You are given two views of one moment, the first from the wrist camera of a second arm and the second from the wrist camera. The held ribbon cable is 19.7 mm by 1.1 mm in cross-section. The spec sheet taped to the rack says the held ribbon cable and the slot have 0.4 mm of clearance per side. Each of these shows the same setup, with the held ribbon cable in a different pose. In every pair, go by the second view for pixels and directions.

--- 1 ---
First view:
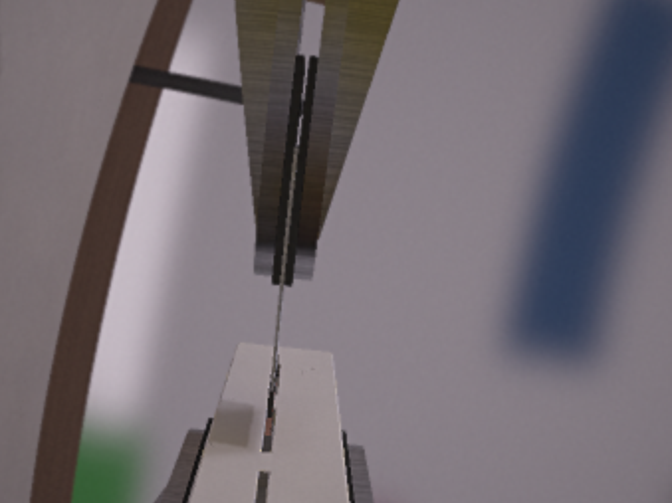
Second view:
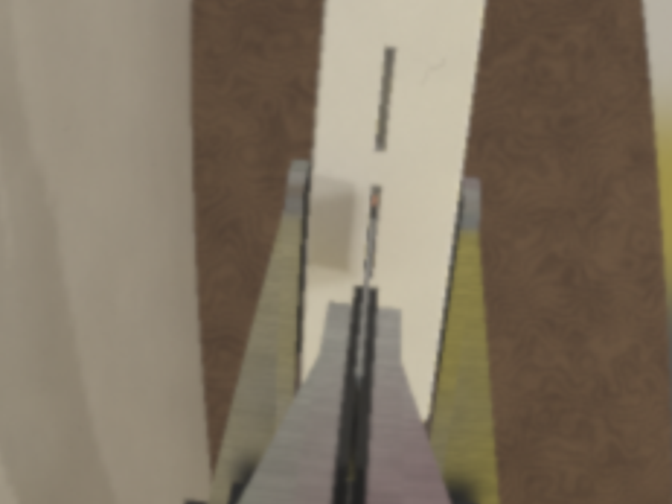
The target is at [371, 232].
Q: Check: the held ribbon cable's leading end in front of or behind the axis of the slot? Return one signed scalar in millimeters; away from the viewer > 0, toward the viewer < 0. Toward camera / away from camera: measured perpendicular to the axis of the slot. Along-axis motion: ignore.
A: 0
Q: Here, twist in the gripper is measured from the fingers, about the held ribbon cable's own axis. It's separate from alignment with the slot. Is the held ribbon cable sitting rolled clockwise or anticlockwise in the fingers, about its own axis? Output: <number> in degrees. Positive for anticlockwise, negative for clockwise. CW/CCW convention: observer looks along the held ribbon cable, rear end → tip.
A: 0
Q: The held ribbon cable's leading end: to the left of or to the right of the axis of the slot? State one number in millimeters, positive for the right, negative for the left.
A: 0
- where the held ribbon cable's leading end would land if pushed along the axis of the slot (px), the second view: [371, 232]
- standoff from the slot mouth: 4 mm

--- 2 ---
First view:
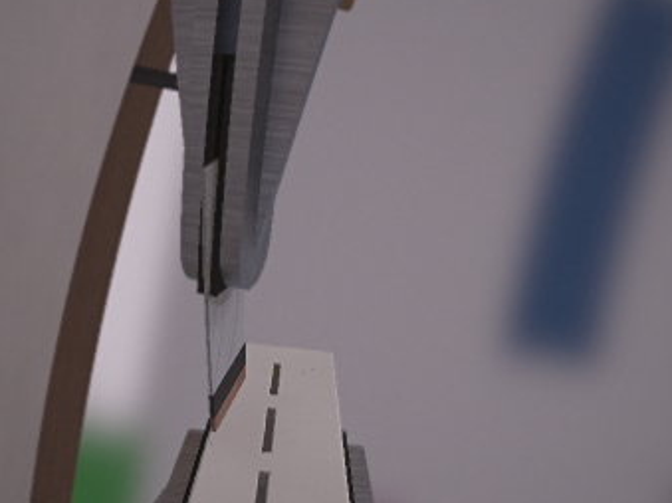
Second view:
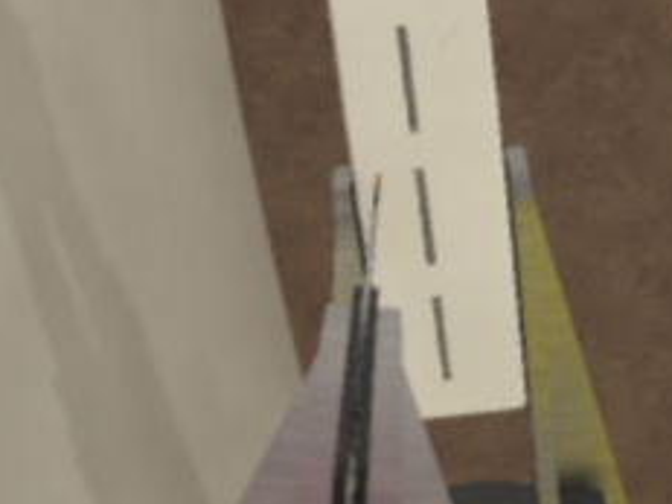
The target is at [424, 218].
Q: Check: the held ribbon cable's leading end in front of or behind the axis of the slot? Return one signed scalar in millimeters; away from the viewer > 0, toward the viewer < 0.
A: -1
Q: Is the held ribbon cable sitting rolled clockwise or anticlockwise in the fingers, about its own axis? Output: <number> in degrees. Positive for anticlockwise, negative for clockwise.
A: 0
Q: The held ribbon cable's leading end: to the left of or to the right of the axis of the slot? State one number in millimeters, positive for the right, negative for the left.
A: -10
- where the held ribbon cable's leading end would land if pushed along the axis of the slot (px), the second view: [375, 208]
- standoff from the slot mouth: 4 mm
